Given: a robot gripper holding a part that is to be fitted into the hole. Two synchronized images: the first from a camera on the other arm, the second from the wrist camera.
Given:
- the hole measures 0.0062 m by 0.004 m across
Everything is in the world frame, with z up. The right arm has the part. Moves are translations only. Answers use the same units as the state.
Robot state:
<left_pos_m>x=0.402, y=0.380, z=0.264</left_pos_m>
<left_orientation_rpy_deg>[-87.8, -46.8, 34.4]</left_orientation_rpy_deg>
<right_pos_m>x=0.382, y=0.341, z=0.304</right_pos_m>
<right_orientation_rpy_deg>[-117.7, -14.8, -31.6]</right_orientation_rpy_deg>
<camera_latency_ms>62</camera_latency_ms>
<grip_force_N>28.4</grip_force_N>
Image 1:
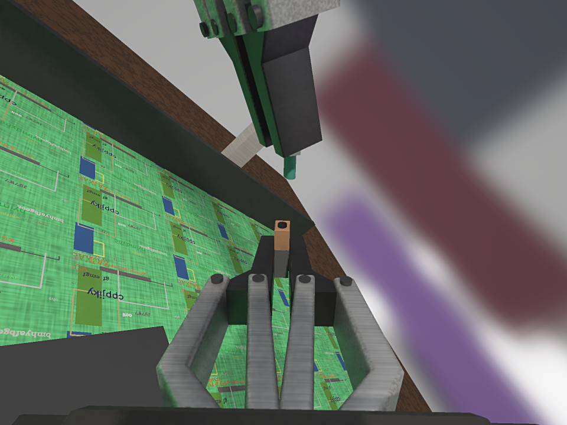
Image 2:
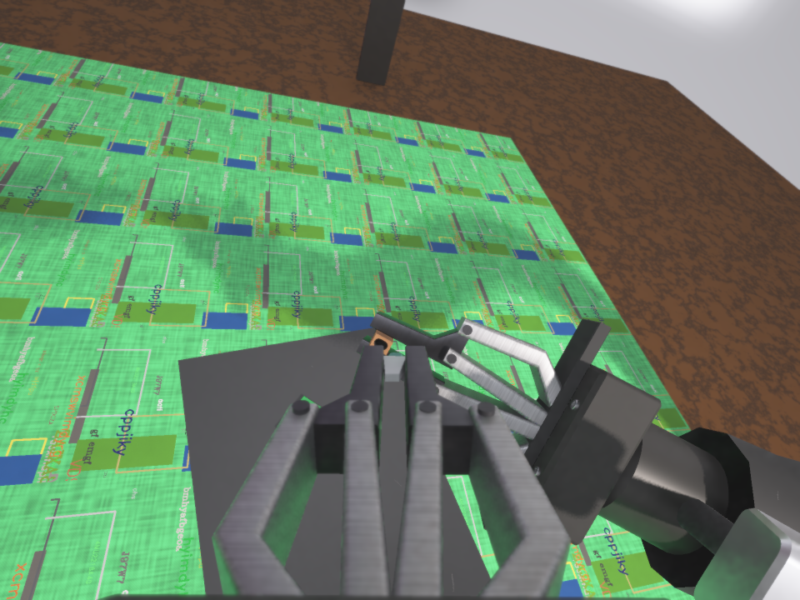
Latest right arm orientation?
[-117.7, -14.8, -31.6]
